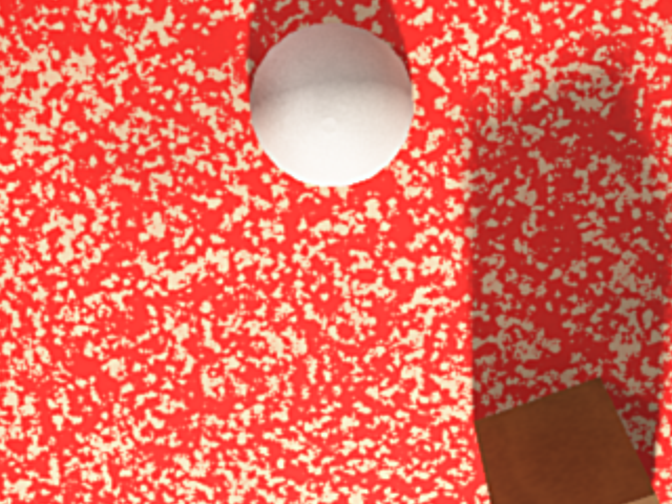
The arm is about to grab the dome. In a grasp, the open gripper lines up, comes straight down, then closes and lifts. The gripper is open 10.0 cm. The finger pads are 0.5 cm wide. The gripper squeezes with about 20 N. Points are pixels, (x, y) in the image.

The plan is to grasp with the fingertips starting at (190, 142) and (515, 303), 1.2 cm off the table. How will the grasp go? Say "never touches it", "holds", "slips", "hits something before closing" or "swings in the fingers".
never touches it
